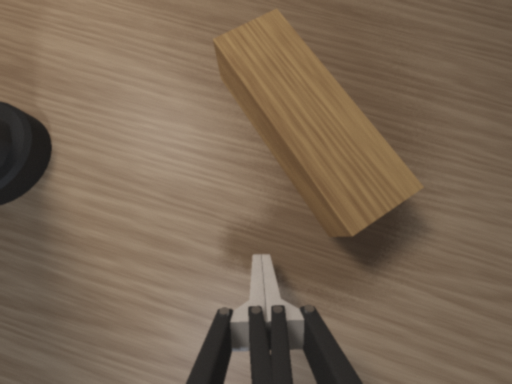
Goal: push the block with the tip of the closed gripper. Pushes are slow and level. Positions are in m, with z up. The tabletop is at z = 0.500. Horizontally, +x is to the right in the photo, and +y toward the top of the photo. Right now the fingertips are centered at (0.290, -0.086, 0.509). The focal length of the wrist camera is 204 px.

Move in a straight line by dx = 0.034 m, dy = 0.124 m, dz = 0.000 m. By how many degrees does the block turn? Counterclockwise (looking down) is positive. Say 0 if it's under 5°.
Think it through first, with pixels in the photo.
The push goes from (261, 264) to (298, 118).
In the photo, it goes mostly up.
The center of mass is at (302, 122). Projected to the push's height, it's at (299, 129).
The push's line passes through the center of mass.
Pushing up, through the center of mass, slides it with almost no turn.
Answer: 0
